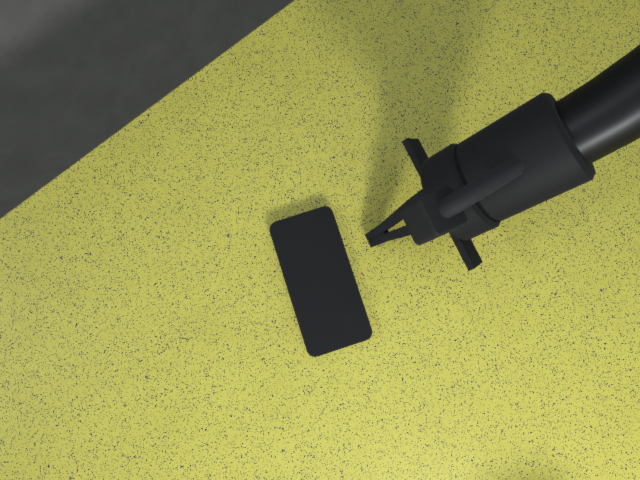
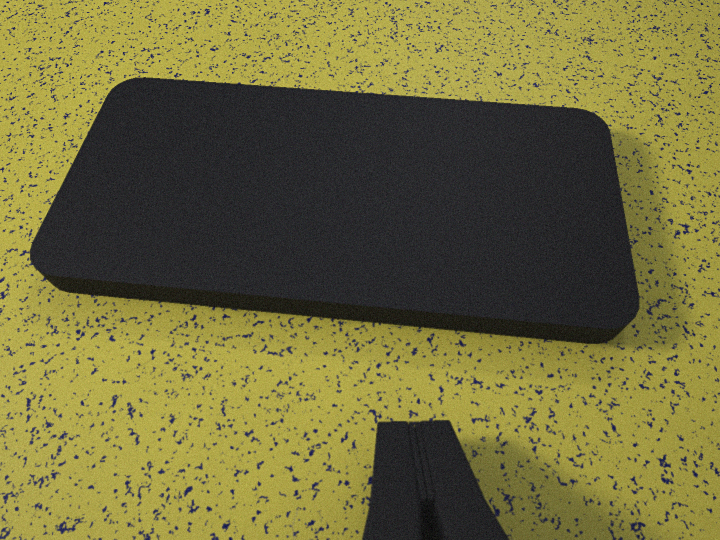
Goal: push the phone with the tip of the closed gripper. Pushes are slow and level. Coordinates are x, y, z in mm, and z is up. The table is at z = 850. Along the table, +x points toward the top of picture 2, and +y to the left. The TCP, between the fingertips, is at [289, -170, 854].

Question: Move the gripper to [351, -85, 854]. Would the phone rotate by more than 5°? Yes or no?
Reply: Yes

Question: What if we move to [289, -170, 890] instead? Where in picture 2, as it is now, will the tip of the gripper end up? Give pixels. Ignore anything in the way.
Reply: [434, 382]

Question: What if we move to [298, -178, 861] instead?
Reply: [458, 384]

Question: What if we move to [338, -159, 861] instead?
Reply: [355, 213]
